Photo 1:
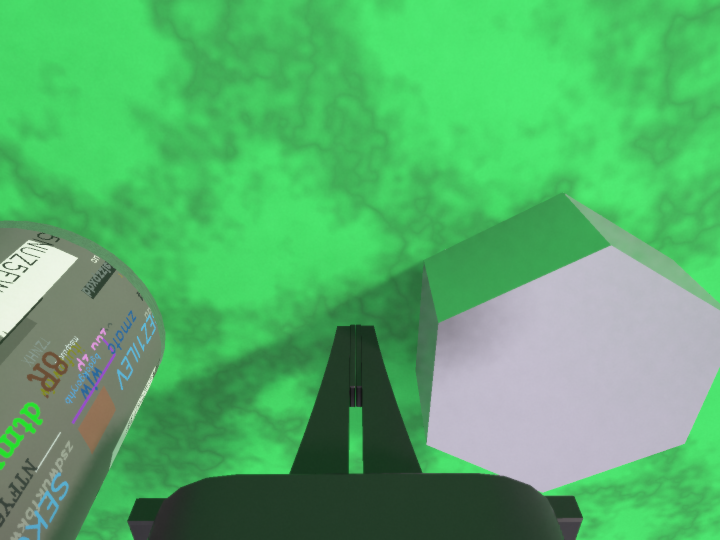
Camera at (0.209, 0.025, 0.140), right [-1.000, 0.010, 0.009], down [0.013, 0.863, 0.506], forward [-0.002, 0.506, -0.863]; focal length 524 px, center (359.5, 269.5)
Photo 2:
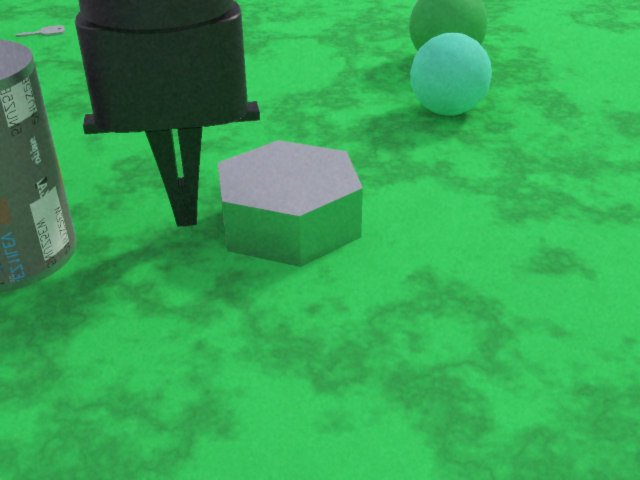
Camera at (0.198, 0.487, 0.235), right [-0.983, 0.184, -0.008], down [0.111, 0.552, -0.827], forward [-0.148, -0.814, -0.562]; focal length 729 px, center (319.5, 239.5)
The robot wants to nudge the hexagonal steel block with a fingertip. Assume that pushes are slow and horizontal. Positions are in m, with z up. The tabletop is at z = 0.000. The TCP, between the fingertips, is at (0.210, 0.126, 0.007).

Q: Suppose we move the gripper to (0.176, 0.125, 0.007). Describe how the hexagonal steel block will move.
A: It slides along with almost no turn.
